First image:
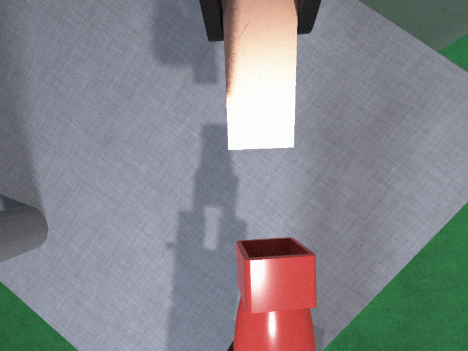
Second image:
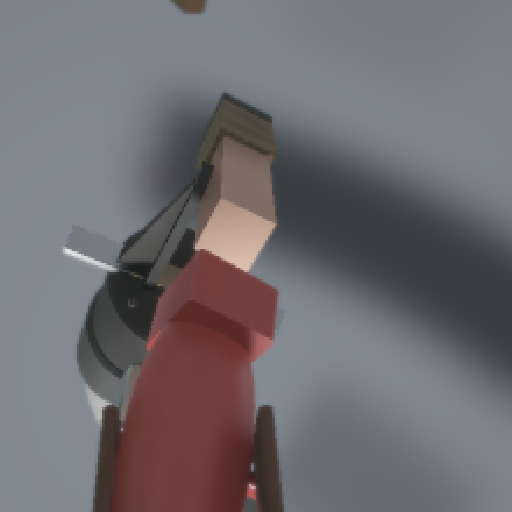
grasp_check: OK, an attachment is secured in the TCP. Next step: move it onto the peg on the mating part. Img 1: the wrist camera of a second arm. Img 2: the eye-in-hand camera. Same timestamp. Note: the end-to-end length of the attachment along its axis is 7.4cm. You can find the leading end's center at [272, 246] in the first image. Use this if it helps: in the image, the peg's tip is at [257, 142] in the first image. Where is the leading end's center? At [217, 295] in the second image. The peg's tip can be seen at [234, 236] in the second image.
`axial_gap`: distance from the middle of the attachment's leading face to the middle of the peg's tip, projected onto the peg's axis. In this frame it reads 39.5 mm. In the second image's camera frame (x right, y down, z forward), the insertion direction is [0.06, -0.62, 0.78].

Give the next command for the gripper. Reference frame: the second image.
Swing the attachment's rear end 6 deg right and 15 deg toward the camera, pivoting on its leading end. Roll it 6 deg counterclockwise, as seen from its rear end. Shift the attachment 4.4 mm right and 2.2 mm away from the camera. Then guide it straight on.
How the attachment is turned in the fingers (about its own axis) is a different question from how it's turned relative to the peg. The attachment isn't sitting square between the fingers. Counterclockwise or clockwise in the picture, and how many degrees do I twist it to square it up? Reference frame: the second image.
Counterclockwise, 29°
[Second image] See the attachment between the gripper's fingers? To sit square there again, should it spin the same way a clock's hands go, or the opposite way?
It should spin the opposite way to a clock's hands, by 29°.
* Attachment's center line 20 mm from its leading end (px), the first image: [273, 299]
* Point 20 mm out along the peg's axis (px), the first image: [258, 199]
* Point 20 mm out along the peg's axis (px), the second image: [234, 267]
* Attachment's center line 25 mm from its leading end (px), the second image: [203, 368]
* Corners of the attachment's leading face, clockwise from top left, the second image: [201, 246], [281, 290], [231, 337], [156, 300]
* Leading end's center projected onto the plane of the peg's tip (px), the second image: [220, 230]
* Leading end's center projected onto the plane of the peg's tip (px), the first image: [272, 142]
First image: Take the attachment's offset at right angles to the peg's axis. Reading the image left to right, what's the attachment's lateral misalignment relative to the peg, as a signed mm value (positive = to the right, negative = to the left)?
+4.9 mm
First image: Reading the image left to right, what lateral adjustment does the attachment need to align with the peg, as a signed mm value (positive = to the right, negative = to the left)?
-4.9 mm
